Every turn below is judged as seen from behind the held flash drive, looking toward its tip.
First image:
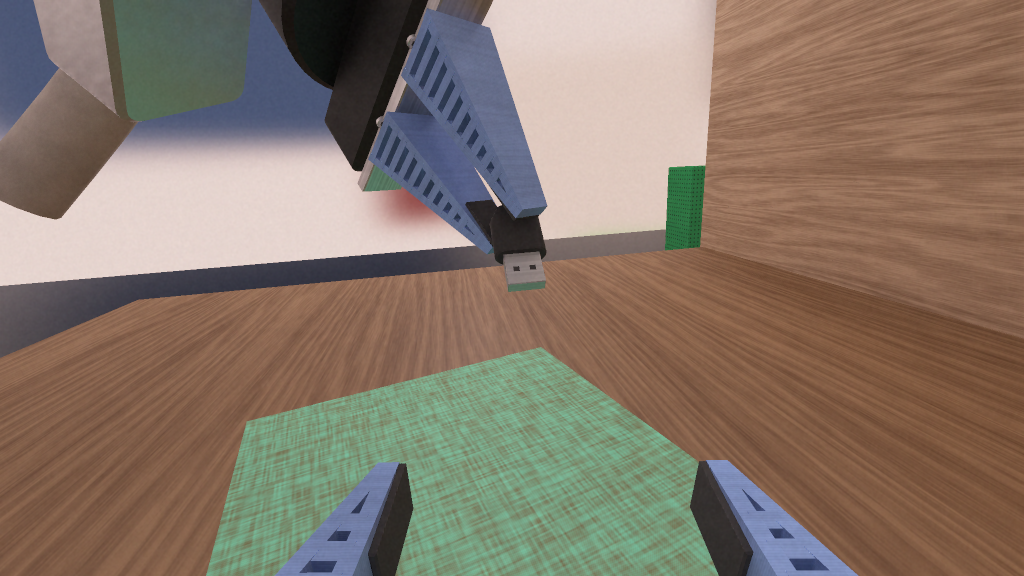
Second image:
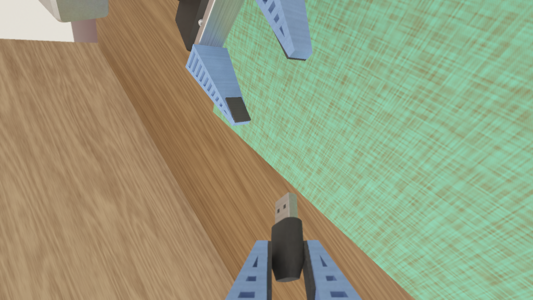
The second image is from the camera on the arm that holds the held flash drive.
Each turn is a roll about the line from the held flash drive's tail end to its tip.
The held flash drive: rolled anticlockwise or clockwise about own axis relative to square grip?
Clockwise

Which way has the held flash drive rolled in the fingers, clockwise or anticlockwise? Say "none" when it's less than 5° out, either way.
Clockwise
